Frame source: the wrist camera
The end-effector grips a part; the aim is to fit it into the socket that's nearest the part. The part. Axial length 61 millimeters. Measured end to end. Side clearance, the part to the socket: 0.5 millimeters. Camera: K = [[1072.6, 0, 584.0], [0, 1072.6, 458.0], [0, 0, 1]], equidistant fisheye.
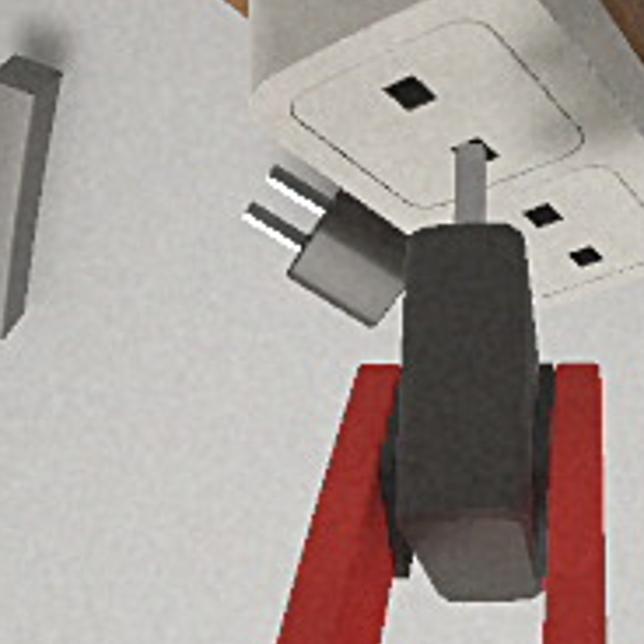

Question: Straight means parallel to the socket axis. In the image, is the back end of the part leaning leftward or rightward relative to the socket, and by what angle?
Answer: Leftward, 7.6°
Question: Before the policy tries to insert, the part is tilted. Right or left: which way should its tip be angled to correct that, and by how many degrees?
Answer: Left, 7.6 degrees
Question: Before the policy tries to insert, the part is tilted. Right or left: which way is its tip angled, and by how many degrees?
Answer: Right, 7.6 degrees
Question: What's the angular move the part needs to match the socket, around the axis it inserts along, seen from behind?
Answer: 22.8 degrees counterclockwise
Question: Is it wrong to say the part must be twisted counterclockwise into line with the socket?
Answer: No
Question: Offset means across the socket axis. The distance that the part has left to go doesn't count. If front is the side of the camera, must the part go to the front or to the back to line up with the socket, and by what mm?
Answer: To the back, 2 mm.
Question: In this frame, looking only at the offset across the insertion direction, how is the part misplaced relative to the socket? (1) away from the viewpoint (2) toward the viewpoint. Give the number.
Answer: 2
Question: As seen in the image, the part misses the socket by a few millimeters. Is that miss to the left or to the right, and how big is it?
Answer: To the right, 4 mm
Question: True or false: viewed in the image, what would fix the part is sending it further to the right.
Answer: False
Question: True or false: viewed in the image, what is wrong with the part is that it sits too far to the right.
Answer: True
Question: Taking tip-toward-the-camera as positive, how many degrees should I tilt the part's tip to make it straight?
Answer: 4.6 degrees
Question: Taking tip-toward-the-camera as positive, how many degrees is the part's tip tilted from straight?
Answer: -4.6 degrees
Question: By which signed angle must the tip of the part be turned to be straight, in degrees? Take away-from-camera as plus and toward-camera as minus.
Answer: -4.6°
